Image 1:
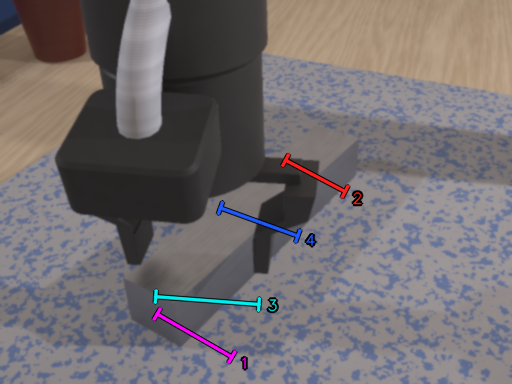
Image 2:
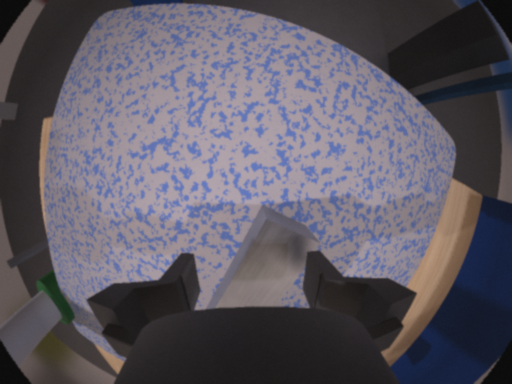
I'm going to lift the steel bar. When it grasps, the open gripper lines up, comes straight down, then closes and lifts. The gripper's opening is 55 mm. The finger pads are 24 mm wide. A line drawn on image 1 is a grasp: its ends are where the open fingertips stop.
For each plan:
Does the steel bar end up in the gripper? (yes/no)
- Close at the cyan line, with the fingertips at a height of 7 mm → no
